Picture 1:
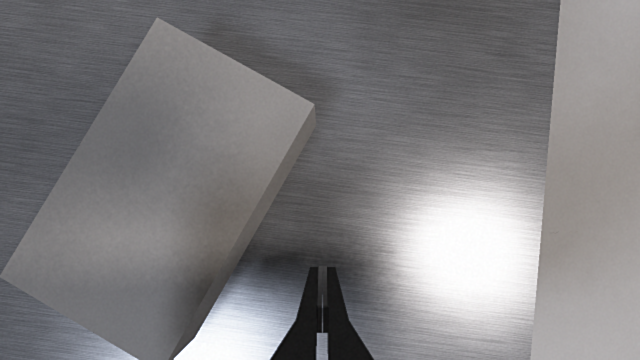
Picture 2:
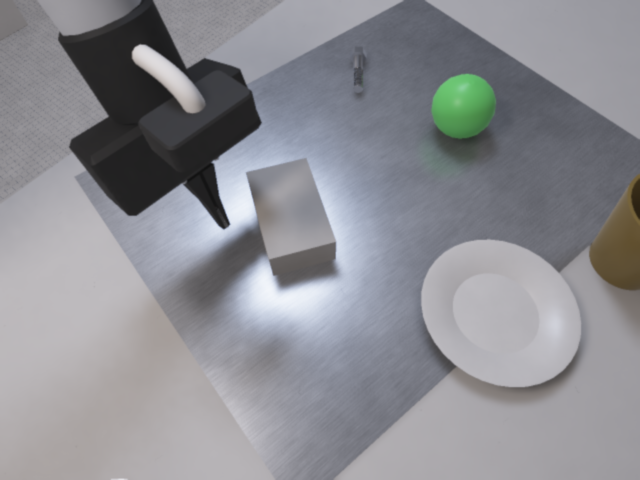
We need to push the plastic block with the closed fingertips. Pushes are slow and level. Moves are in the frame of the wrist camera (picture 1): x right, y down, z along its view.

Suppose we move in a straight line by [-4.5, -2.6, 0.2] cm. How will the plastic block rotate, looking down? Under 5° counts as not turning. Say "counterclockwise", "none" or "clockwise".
none

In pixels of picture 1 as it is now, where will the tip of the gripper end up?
[198, 205]

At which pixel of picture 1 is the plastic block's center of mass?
[177, 191]

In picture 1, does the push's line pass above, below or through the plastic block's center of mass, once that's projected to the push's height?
Through it

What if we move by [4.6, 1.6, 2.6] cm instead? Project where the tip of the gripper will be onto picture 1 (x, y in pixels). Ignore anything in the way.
[430, 300]

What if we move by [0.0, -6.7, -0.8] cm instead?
[322, 85]
